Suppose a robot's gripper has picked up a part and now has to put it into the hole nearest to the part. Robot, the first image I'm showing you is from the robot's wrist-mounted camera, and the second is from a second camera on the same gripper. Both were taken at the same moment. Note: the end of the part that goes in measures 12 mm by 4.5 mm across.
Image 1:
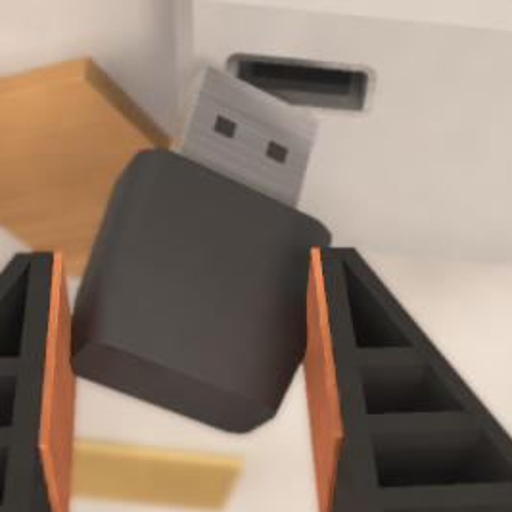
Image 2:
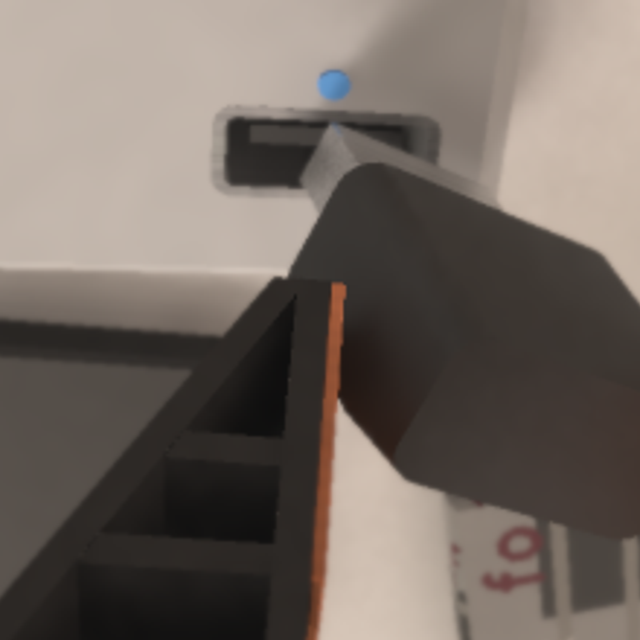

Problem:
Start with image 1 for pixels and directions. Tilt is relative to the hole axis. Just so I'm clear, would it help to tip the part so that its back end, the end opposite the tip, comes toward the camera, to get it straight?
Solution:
Yes

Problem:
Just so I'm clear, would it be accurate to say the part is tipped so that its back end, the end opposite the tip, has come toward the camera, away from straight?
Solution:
No

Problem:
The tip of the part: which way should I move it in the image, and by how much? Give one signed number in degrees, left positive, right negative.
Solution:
7.8°

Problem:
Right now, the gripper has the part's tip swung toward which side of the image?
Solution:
Right

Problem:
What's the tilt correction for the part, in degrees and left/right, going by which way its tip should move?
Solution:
7.8° left

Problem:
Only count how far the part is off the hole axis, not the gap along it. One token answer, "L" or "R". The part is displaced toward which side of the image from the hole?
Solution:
L

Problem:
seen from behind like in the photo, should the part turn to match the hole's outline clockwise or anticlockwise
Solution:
anticlockwise

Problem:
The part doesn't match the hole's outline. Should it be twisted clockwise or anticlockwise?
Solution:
anticlockwise

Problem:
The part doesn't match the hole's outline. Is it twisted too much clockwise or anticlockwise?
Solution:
clockwise

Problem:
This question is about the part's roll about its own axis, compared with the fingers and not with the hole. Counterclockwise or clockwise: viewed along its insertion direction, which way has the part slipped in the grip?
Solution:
It has slipped clockwise in the grip.

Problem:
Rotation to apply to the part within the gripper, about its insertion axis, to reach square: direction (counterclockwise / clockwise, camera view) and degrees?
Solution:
counterclockwise, 22.6°

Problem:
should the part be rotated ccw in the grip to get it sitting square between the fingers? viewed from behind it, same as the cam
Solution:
yes
